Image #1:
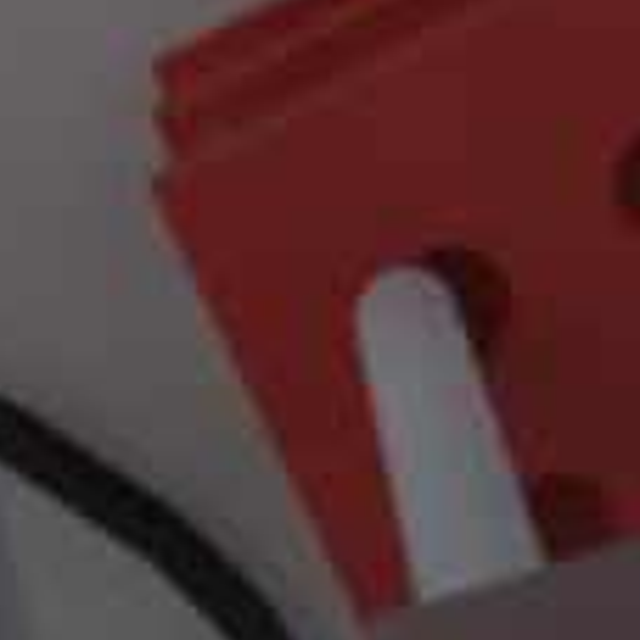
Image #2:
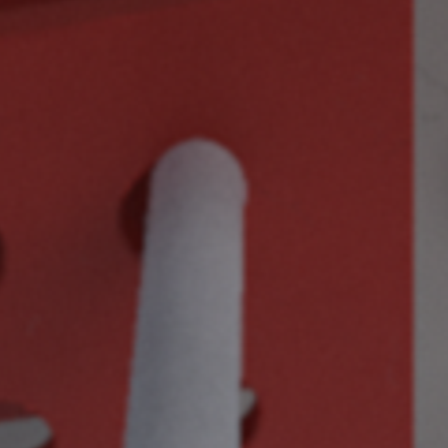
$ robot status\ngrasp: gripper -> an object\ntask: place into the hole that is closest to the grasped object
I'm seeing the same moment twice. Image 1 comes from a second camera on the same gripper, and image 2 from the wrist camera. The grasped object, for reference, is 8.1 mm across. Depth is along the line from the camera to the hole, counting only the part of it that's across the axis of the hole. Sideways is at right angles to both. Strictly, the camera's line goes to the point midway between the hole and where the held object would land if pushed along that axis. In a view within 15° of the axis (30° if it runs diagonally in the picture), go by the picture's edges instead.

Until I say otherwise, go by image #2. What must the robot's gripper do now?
Tilt the object's back end 3° to the right, pivoting on its tip. Shift the object 1.8 mm to the left and 3.6 mm further from the camera. Then slide it straight in.
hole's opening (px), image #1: [450, 311]
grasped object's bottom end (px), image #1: [403, 311]
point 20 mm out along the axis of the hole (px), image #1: [487, 406]
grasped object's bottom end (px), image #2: [198, 182]
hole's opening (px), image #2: [179, 220]
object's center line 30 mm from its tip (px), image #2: [185, 384]
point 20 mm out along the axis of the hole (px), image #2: [182, 350]
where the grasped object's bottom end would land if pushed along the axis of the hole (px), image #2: [197, 180]
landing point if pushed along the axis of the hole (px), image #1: [402, 309]
